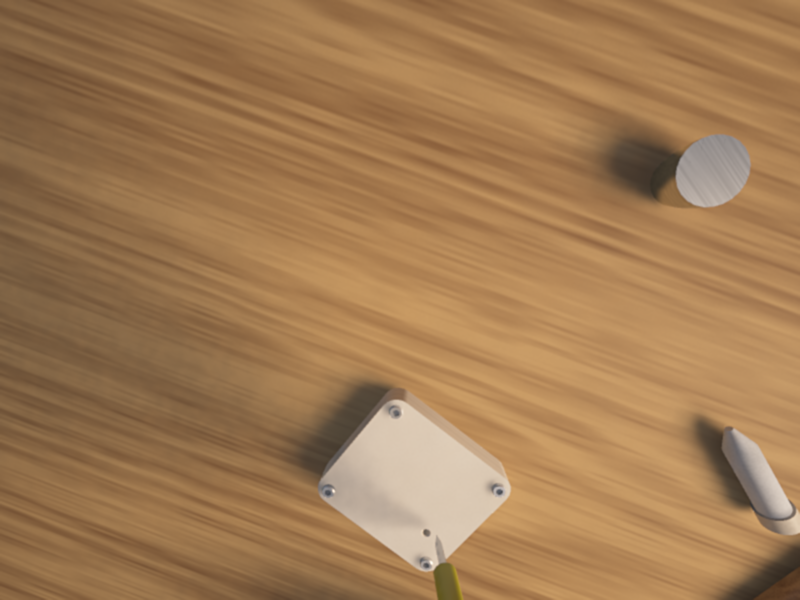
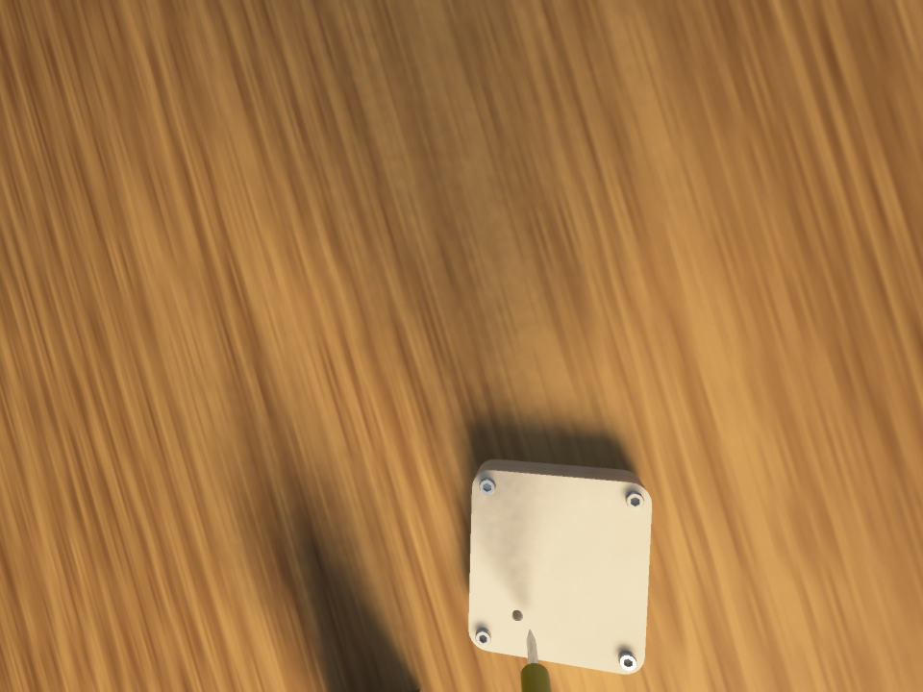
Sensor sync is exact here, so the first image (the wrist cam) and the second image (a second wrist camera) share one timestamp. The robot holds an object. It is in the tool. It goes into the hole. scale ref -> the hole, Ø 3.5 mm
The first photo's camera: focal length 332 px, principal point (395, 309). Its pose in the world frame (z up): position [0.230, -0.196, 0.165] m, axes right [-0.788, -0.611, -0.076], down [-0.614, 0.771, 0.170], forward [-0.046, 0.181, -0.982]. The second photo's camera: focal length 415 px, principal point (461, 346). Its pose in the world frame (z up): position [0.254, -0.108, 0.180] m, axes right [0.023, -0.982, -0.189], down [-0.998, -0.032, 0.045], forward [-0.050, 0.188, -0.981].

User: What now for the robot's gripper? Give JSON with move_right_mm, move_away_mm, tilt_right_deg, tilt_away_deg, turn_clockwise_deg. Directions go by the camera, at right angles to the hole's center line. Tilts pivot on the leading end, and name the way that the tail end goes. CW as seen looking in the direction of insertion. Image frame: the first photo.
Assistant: {"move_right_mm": -4.5, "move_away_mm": 2.1, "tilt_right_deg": -7, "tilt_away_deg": 3, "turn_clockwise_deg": 0}
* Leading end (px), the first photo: (436, 535)
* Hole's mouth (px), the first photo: (426, 533)
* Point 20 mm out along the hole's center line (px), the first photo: (426, 577)
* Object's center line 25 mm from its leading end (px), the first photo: (448, 592)
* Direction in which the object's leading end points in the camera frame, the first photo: [-0.05, -0.12, 0.99]
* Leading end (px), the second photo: (529, 629)
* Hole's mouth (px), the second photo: (517, 615)
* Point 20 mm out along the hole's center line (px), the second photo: (513, 660)
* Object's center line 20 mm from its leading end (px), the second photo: (535, 684)
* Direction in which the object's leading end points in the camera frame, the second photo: [0.07, -0.11, 0.99]
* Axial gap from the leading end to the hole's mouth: 3.4 mm
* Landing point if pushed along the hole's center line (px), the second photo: (530, 622)
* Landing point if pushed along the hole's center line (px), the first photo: (436, 528)

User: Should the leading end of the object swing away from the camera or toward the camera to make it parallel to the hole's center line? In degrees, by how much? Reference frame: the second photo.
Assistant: Away, 3.5°
